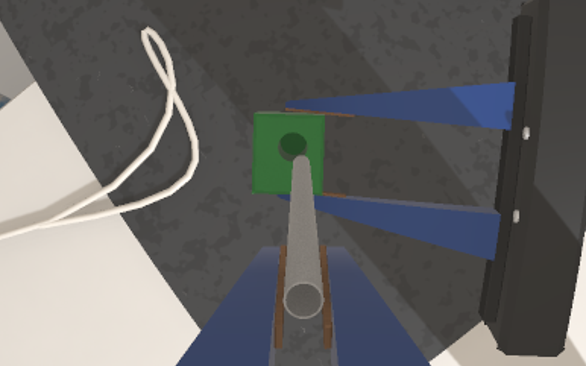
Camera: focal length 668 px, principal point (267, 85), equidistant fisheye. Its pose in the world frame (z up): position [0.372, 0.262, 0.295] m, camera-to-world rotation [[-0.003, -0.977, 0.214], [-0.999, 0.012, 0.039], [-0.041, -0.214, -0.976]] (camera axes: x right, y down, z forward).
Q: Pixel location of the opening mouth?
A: (292, 147)
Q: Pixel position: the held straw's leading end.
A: (301, 163)
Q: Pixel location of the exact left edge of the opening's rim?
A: (278, 147)
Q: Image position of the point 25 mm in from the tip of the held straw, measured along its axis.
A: (301, 174)
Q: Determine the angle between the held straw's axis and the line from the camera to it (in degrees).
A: 8°
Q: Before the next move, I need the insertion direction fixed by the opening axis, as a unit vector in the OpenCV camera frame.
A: [0.05, 0.01, 1.00]
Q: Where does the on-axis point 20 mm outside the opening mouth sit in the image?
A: (292, 151)
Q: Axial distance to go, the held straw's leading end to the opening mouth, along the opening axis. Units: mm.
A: Hard to tell when looking along the axis: roughly 3 to 30 mm. A look from the side would settle it.
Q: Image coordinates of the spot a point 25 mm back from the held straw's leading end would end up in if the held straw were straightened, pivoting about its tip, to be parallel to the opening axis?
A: (301, 171)
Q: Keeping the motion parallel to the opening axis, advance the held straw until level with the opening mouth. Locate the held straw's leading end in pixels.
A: (301, 158)
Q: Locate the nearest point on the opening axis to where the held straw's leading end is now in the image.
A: (292, 151)
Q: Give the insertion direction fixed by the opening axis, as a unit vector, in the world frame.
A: [0.20, -0.01, -0.98]
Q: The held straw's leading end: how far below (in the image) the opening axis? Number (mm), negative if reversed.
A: 4.3
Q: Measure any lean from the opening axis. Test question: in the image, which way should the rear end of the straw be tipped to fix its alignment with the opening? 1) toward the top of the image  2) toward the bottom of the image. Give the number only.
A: 1
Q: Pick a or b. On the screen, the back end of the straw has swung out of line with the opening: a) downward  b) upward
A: a
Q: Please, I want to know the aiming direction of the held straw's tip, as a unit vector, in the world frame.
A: [0.24, -0.01, -0.97]
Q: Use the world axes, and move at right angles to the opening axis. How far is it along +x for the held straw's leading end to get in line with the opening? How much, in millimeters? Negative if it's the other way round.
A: 4.2
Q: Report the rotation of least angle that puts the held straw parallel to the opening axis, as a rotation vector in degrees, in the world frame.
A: [0, 2, 0]
